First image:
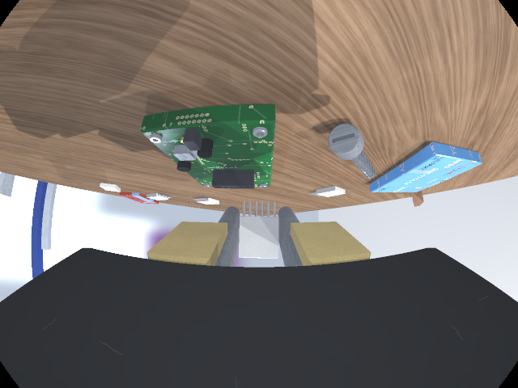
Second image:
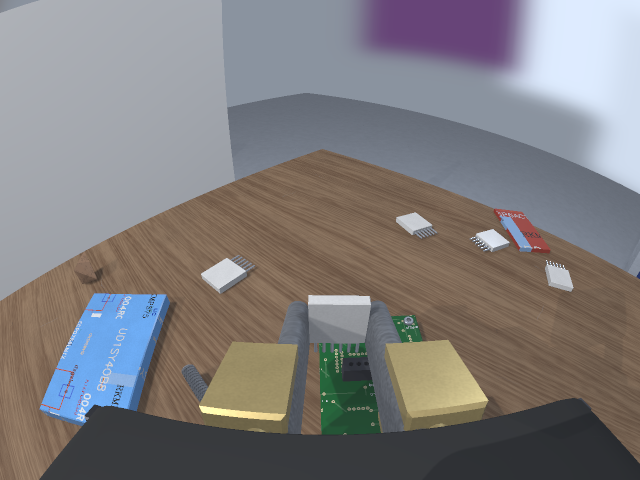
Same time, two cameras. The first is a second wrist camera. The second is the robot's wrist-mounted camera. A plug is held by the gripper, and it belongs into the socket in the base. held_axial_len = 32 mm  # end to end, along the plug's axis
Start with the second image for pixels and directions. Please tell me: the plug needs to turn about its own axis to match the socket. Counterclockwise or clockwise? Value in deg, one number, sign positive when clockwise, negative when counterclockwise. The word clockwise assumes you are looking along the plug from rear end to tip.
-2
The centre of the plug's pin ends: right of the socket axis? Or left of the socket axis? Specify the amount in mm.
left, 16 mm
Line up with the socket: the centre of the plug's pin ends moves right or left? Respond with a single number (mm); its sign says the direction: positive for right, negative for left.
16
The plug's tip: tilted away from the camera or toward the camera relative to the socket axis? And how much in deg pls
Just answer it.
0 degrees
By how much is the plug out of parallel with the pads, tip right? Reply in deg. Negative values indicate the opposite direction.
-1
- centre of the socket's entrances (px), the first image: (233, 187)
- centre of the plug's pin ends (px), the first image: (259, 201)
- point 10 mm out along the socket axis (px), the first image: (232, 203)
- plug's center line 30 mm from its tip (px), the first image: (258, 253)
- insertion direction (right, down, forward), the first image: [0.02, -0.98, 0.22]
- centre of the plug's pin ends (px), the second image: (336, 351)
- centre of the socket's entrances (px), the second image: (370, 363)
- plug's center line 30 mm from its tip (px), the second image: (339, 304)
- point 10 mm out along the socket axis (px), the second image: (373, 350)
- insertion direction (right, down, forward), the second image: [-0.02, 0.81, 0.58]
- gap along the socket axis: 8 mm
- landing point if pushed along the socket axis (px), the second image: (335, 361)
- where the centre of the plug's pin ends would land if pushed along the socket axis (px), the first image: (259, 188)
